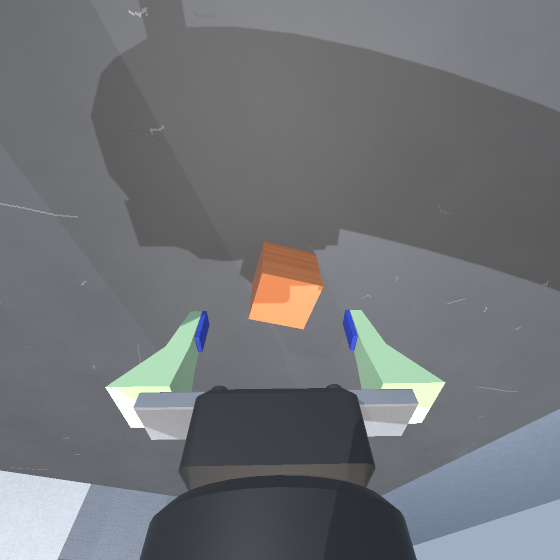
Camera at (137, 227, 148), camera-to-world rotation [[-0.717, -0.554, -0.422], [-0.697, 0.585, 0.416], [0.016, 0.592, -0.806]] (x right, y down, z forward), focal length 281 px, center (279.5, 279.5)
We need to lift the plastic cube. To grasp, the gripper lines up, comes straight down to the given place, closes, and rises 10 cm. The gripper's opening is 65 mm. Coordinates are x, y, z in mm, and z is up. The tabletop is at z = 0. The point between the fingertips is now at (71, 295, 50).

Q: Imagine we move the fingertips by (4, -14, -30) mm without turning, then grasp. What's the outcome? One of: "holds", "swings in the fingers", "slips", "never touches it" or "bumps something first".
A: slips
